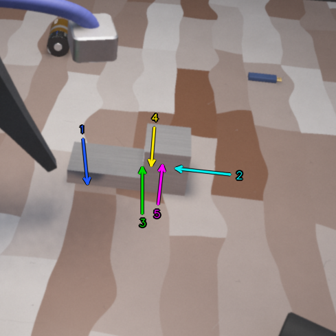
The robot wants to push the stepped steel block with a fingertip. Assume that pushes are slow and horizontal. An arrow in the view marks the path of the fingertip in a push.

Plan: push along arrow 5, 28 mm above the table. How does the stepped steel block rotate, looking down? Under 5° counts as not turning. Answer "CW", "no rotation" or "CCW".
CCW
